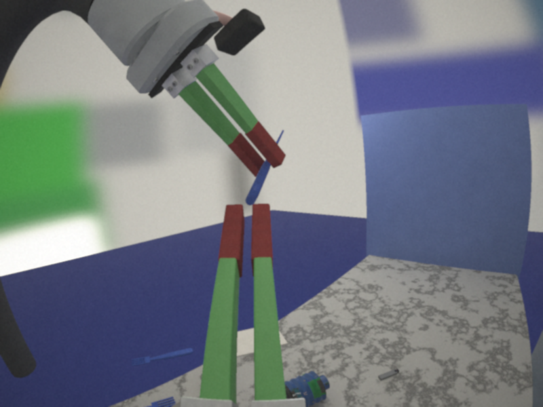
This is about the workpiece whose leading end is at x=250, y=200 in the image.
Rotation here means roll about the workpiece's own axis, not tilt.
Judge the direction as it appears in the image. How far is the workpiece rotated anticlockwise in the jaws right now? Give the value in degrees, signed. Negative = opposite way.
29

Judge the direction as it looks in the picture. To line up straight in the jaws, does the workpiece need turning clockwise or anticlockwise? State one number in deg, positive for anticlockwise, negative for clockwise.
-29

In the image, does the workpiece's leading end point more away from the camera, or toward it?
toward

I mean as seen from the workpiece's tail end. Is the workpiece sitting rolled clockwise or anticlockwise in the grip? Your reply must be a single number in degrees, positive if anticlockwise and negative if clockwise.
-29

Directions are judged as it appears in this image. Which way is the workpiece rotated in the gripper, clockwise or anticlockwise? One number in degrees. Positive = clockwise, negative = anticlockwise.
-29
